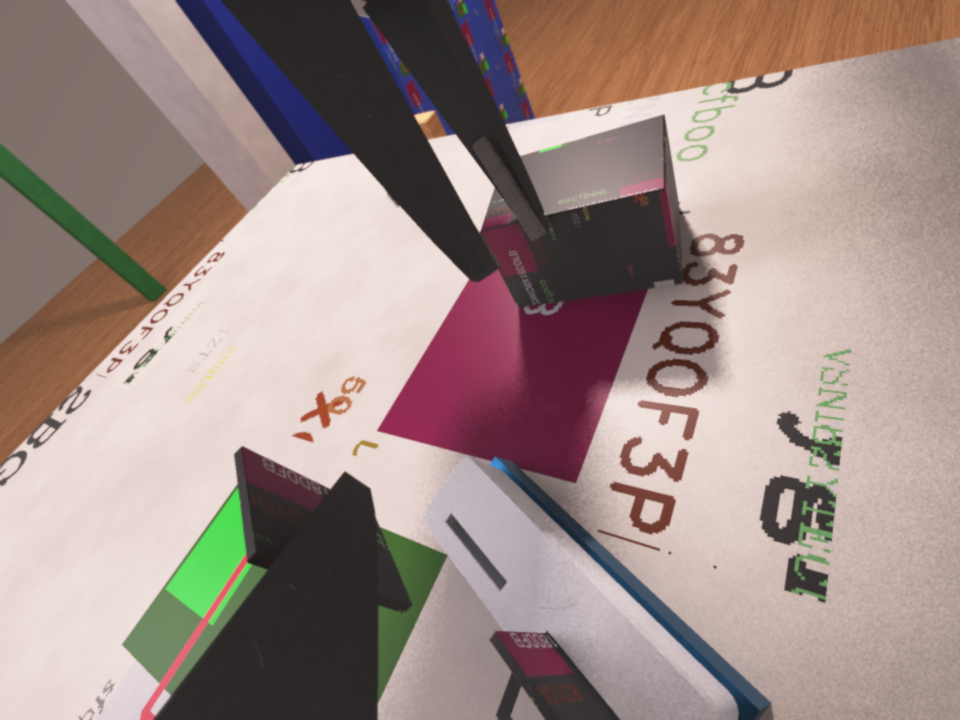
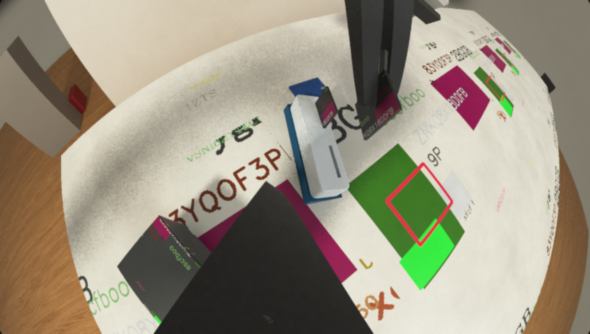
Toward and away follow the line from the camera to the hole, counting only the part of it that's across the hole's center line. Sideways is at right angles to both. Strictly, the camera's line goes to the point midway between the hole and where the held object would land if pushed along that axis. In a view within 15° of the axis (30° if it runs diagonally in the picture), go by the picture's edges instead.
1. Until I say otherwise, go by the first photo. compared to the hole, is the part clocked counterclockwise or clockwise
clockwise
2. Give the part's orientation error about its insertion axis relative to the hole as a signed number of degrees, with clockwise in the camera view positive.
5°
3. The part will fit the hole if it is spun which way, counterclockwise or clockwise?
counterclockwise
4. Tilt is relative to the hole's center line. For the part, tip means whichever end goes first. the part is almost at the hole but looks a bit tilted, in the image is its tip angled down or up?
its tip is angled down.
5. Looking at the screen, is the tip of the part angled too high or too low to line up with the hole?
Too low
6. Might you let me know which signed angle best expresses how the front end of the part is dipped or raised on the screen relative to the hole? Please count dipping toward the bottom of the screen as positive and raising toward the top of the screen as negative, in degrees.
+8°
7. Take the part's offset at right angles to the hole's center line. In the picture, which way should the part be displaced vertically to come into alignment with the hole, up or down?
Up
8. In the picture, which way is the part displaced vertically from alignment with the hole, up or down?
Down
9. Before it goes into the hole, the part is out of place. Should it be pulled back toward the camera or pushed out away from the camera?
Pushed out
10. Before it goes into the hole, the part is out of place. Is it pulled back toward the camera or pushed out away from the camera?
Pulled back
